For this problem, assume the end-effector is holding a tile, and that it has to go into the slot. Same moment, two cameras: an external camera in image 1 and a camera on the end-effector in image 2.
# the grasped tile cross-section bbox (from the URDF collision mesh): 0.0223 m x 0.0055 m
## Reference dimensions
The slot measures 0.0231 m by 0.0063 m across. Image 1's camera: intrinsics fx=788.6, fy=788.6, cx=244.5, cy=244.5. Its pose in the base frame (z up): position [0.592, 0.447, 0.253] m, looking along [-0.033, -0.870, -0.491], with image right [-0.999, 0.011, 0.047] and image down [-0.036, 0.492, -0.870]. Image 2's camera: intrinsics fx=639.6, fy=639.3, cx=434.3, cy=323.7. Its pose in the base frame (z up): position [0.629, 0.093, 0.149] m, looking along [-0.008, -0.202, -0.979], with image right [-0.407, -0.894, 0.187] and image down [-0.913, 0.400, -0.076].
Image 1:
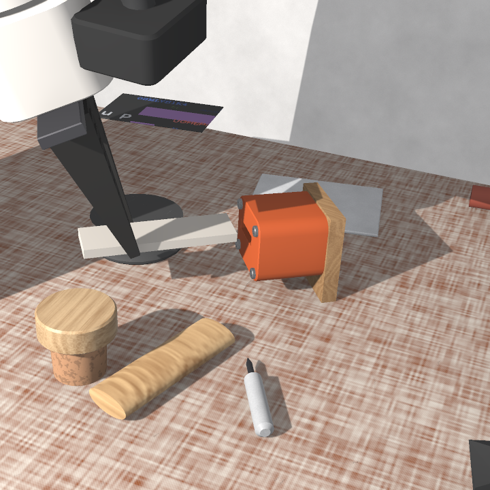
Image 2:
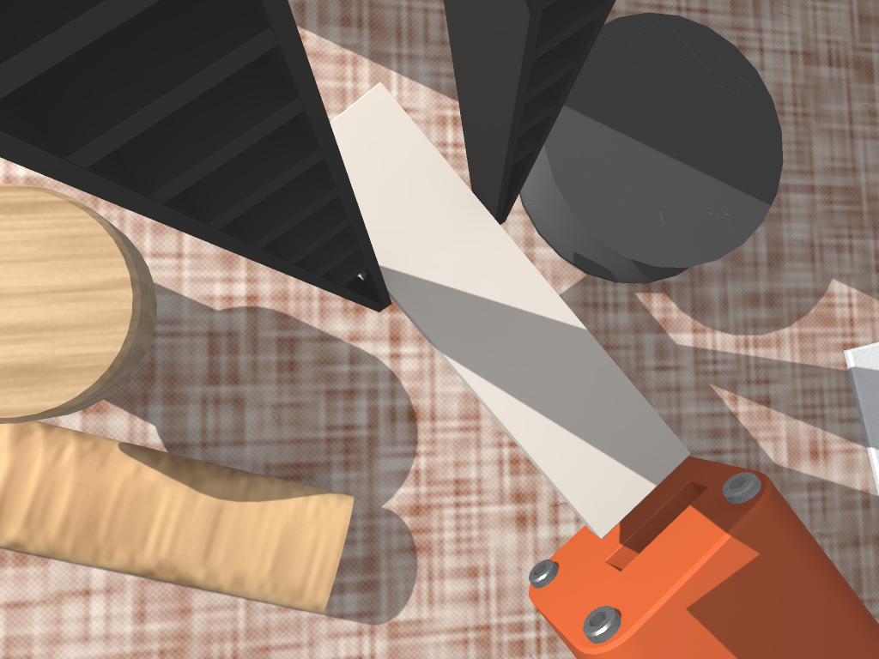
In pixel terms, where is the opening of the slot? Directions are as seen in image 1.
(245, 232)

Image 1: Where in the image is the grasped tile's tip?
(231, 227)

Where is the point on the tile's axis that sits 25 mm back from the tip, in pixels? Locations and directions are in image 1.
(189, 231)

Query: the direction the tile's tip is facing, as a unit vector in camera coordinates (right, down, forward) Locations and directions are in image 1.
[0.95, -0.11, 0.28]

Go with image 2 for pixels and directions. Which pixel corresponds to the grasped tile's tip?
(640, 492)

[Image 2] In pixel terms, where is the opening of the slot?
(656, 523)

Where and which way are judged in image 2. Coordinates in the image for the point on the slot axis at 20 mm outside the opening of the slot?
(593, 441)

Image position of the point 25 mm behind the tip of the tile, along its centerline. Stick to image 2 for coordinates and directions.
(552, 389)

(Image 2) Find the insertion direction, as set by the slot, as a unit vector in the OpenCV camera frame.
[0.61, 0.79, 0.06]

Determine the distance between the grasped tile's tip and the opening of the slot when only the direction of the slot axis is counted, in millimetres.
9 mm

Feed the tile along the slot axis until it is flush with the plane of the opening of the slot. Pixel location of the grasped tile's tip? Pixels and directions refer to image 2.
(668, 529)

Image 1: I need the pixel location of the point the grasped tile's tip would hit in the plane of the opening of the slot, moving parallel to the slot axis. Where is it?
(246, 225)

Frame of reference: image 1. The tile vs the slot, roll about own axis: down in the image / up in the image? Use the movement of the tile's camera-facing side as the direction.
Down

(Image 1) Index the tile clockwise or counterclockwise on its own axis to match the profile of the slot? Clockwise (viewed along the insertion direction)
Counterclockwise

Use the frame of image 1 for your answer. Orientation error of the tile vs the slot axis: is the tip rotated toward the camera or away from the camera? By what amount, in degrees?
Away, 2 degrees

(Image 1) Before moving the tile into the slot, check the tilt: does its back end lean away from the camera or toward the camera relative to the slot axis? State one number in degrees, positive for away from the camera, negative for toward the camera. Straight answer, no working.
-2

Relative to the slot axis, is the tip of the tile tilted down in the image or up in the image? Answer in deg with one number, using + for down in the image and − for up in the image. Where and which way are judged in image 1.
-1

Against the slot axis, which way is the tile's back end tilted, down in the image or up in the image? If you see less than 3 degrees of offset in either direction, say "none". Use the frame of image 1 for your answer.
none

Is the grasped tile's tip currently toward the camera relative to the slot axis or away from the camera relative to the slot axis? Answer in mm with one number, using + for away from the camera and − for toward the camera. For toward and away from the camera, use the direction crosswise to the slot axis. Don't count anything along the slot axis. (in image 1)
-2

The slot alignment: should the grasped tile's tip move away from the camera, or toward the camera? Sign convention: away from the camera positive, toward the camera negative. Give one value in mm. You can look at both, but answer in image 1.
2
